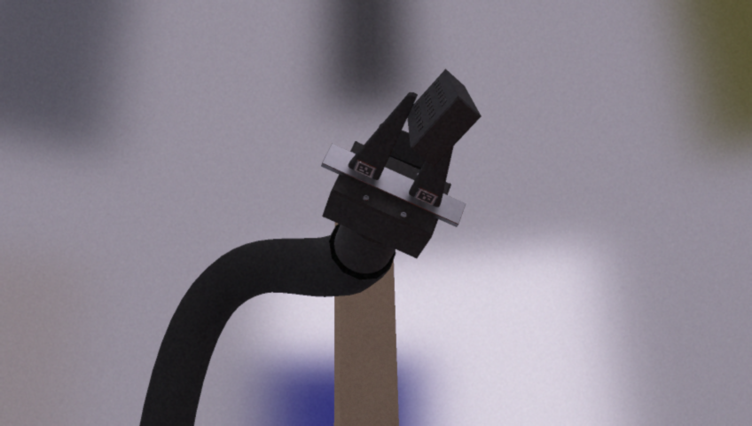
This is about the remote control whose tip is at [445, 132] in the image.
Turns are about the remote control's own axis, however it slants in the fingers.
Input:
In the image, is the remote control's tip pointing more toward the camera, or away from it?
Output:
Toward
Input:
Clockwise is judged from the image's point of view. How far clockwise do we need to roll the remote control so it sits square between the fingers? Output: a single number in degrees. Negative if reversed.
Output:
-17.9
